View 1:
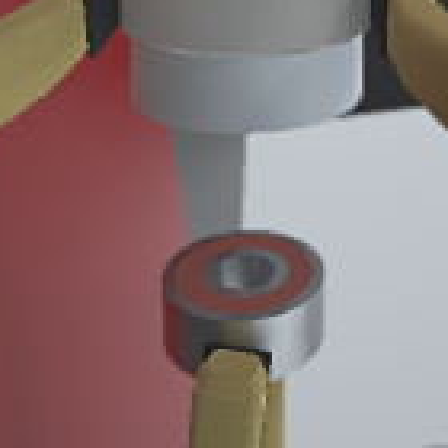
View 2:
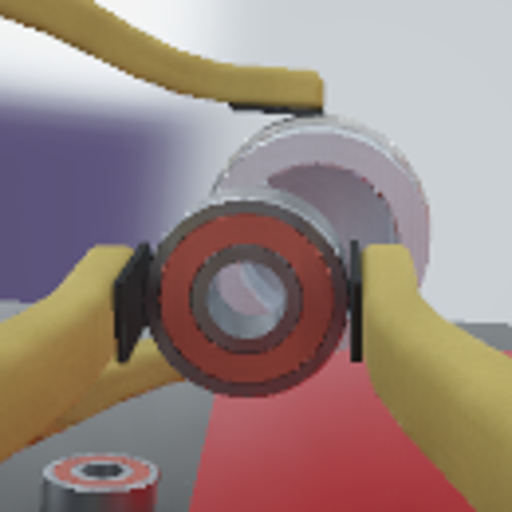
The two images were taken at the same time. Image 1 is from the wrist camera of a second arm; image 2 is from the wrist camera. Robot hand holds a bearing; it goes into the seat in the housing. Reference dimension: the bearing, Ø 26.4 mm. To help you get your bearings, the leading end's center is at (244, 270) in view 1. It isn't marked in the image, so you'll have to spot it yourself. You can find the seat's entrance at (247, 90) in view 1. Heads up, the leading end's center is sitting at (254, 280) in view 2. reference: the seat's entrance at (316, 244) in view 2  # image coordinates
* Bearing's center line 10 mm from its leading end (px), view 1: (244, 328)
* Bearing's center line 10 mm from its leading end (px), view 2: (246, 299)
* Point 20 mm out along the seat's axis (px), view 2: (314, 272)
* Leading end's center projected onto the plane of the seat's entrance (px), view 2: (268, 240)
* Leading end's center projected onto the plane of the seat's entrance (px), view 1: (244, 107)

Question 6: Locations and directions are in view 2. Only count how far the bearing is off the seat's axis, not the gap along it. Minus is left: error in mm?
-8.2 mm

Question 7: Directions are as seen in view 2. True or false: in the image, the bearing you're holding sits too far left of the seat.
True

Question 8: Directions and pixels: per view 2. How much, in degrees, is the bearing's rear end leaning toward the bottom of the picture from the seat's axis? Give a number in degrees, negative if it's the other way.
-0.5

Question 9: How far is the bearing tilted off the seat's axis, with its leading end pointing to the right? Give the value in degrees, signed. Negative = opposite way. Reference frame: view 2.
0.4

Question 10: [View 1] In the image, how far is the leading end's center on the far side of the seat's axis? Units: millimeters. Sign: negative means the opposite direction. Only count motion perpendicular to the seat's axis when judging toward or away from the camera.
-8.2

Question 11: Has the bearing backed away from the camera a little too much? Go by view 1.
No
